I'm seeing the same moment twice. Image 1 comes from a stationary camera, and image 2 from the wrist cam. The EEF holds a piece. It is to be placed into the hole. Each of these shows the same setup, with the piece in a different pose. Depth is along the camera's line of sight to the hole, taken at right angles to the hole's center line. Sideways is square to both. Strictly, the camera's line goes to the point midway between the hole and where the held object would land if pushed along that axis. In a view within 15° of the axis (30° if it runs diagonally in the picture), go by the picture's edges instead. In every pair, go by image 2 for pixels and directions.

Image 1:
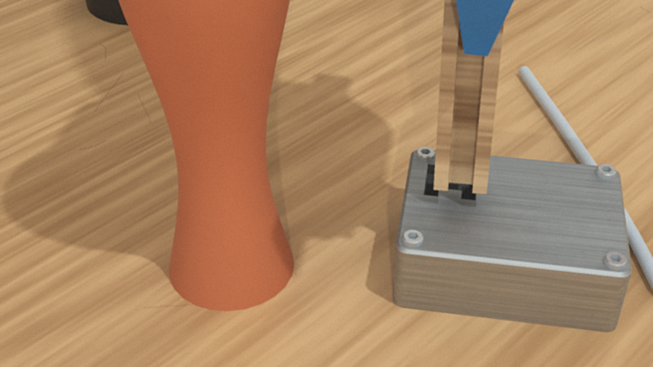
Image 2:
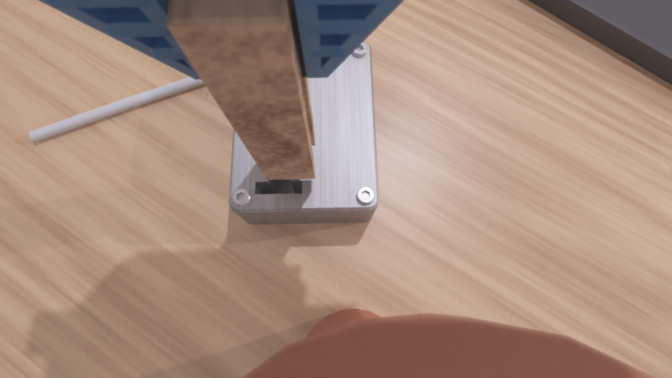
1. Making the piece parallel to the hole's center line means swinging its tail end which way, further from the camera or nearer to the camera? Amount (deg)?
further, 1.2°

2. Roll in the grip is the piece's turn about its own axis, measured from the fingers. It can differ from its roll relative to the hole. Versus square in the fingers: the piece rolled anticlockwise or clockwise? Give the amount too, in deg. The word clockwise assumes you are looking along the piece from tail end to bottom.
0.0°

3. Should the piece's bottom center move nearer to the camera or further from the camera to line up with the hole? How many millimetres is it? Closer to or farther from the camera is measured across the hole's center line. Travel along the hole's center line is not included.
nearer, 1 mm

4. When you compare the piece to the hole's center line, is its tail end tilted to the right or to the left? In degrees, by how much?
left, 0.6°

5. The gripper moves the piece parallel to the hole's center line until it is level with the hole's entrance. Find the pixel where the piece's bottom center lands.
(293,163)

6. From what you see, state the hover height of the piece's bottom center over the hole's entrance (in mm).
7 mm

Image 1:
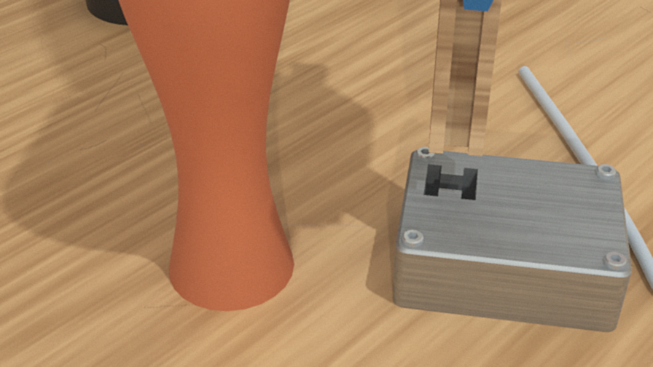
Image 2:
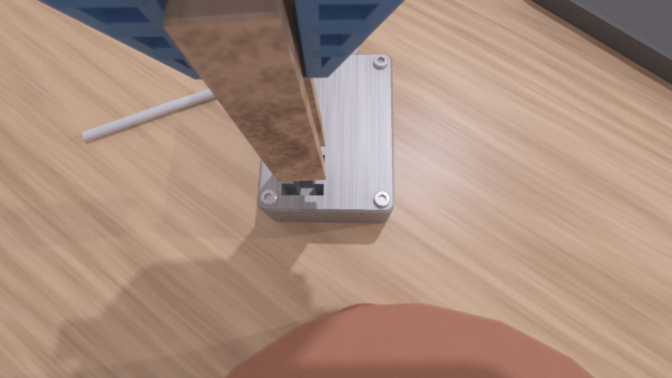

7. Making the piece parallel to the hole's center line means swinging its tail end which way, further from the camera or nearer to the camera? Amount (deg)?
nearer, 0.2°

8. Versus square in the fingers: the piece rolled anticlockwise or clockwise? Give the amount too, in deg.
anticlockwise, 0.5°

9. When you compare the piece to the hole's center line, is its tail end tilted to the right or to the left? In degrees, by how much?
left, 0.4°

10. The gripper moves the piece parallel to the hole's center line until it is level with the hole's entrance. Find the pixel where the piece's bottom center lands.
(308,174)

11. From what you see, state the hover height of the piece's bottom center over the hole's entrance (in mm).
20 mm

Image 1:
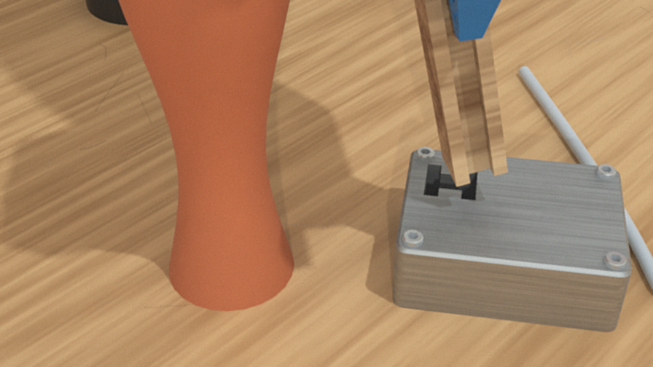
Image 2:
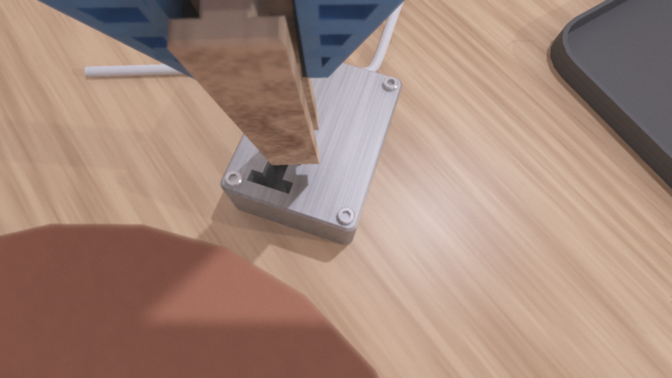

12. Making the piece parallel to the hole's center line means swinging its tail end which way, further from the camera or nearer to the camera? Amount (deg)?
further, 11.0°

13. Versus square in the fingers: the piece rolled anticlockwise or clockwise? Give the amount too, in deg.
anticlockwise, 0.1°

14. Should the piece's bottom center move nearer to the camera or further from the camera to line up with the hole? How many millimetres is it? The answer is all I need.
nearer, 2 mm

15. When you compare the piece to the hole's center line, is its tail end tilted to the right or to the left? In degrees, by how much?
left, 5.4°

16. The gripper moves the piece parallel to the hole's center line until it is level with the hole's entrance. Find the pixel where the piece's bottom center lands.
(298,156)

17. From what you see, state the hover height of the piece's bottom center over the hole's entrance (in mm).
13 mm

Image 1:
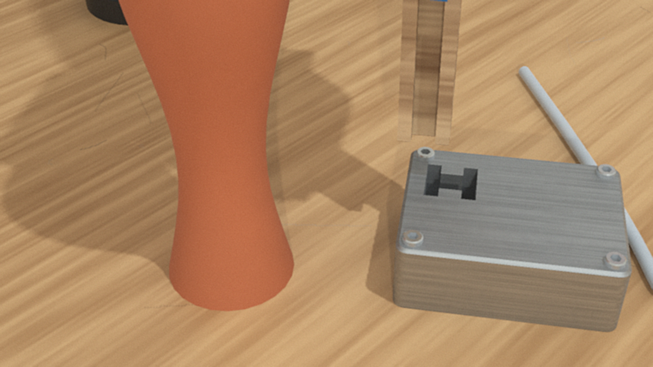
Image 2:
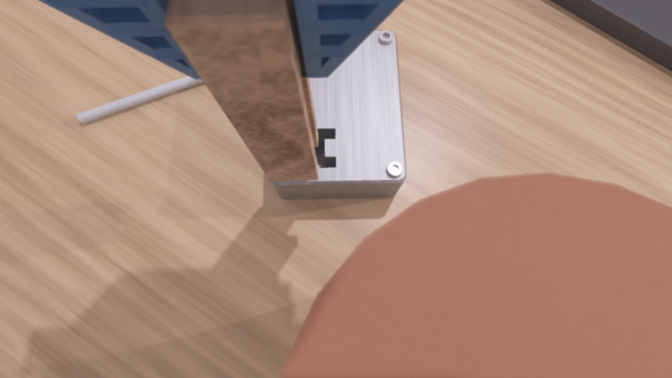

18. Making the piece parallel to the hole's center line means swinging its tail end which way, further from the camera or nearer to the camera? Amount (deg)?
further, 0.4°

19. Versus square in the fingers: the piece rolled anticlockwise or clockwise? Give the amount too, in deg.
0.0°

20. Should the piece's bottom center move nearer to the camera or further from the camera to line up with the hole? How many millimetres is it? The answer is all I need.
further, 10 mm

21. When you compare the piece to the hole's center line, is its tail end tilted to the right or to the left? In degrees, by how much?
left, 1.3°

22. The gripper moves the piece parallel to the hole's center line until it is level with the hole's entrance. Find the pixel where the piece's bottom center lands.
(298,172)

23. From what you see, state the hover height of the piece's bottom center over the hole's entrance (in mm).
17 mm

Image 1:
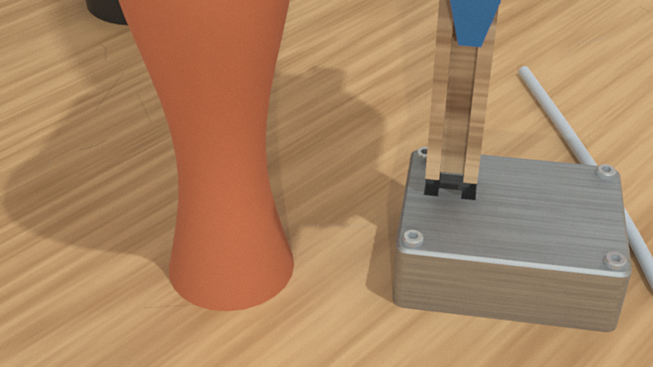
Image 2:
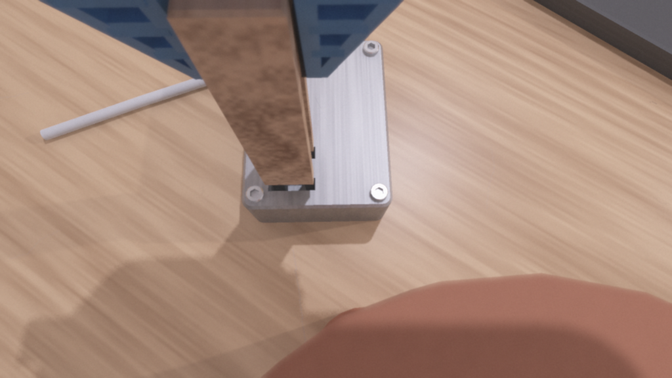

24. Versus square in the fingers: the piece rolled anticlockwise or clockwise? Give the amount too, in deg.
0.0°

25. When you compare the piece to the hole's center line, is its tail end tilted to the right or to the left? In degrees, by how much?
right, 0.2°

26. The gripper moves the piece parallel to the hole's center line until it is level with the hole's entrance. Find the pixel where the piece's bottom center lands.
(291,168)

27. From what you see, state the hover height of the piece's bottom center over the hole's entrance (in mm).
7 mm

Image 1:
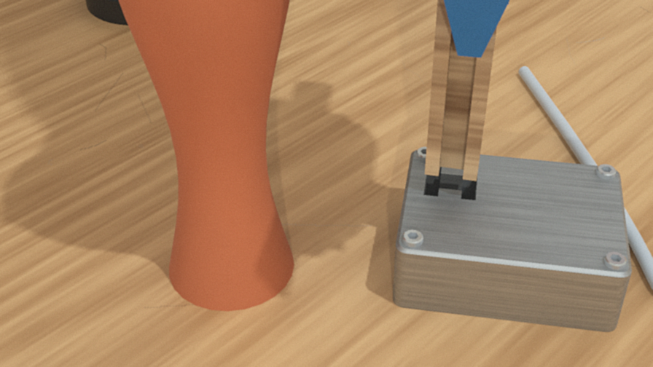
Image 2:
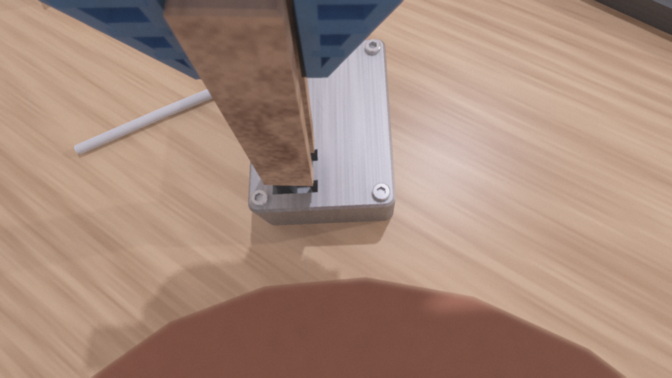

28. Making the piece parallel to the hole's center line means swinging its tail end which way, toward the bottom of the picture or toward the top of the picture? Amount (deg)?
down, 0.3°

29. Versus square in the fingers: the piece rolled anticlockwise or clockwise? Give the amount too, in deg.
clockwise, 2.2°

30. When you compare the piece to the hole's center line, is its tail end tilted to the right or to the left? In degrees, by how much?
right, 6.9°

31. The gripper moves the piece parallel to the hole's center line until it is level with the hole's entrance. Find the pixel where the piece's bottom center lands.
(295,171)

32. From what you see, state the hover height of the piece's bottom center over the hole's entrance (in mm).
9 mm
